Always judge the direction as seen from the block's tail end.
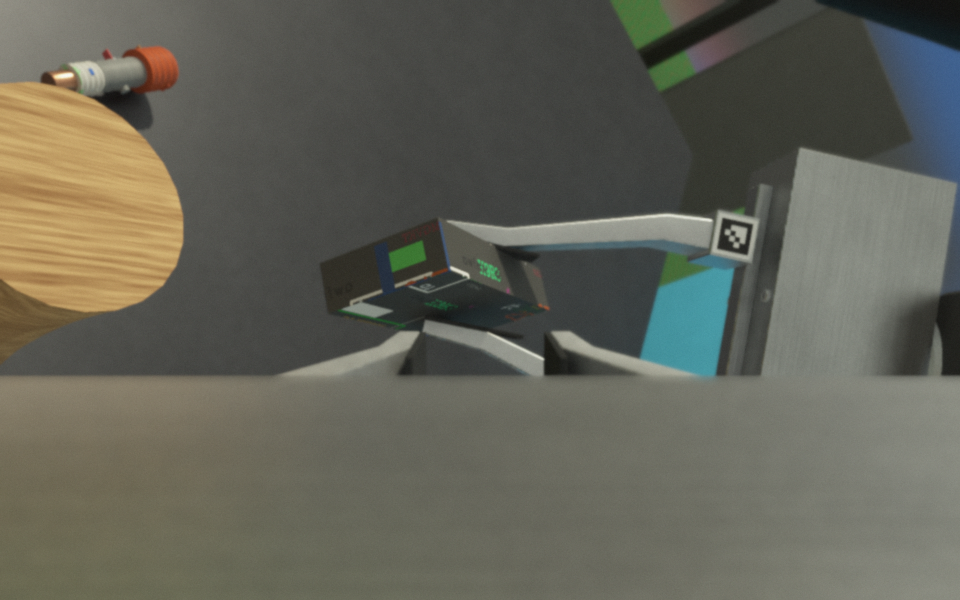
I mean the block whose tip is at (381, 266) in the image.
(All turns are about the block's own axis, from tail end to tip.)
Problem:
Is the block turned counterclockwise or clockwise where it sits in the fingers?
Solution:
clockwise
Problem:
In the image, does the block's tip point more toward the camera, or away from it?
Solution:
toward
